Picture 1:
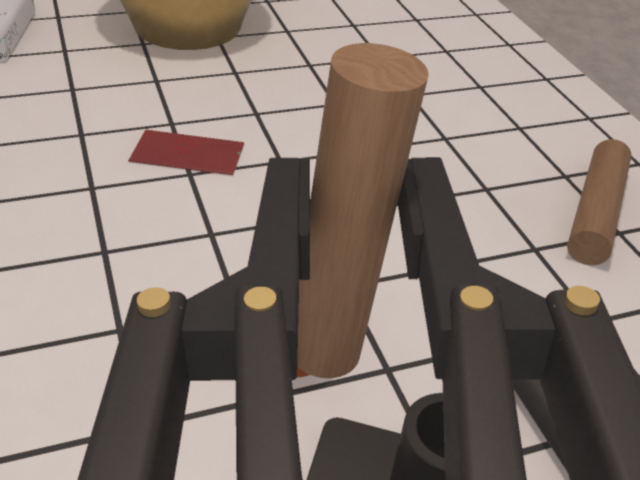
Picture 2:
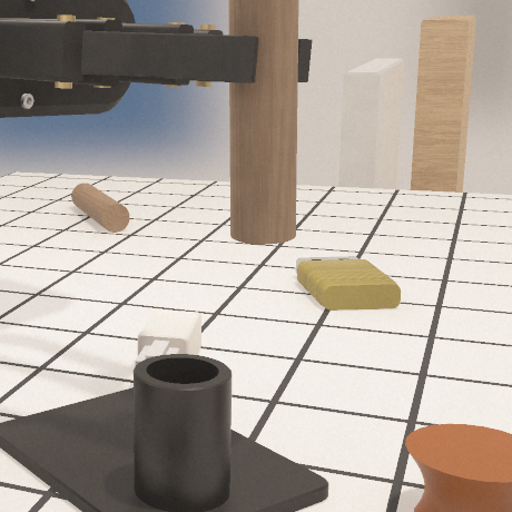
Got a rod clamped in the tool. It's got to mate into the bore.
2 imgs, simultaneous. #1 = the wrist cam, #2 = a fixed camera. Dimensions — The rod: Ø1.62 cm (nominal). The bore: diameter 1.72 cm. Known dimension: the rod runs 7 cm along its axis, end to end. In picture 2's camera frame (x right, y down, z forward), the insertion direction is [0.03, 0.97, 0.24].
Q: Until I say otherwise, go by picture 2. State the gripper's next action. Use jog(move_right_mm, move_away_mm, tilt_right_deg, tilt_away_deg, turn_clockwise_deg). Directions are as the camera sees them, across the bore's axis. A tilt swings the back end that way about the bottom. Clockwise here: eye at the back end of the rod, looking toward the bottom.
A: jog(-19.0, -27.5, 1, 3, 0)
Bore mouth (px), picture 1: (450, 429)
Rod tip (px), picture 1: (324, 349)
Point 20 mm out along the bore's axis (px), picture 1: (466, 378)
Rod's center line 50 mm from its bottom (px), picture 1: (360, 167)
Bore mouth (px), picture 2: (182, 370)
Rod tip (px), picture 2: (263, 235)
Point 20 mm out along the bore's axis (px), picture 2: (182, 290)
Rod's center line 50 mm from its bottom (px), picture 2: (263, 36)
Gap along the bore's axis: 27.0 mm
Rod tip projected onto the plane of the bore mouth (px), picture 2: (260, 335)
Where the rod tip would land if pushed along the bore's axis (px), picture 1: (316, 421)
